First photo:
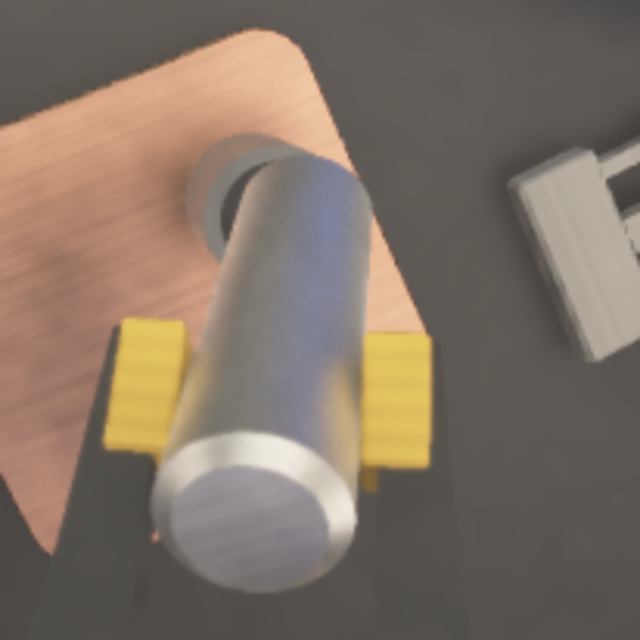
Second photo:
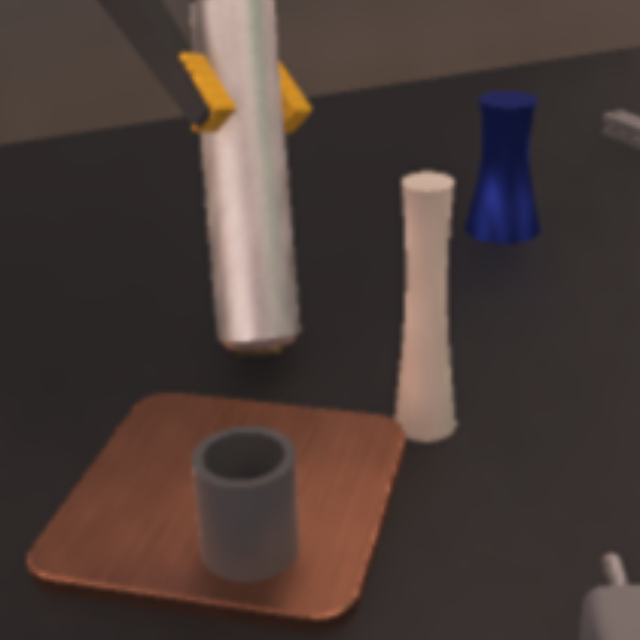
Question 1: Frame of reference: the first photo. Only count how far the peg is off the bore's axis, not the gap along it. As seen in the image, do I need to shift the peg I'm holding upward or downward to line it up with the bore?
downward
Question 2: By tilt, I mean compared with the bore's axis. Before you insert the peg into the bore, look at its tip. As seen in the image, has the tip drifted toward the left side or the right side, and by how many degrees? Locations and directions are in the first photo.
The right side, 15 degrees
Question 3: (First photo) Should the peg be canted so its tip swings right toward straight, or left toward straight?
Left
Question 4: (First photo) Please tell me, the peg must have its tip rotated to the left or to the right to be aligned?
To the left.
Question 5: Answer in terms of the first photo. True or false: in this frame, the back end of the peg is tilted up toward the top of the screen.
False
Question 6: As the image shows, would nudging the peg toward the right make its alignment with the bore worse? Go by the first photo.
No
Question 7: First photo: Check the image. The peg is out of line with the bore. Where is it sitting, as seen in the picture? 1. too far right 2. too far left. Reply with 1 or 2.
2
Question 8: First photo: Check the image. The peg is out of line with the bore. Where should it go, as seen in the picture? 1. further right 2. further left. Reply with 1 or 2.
1
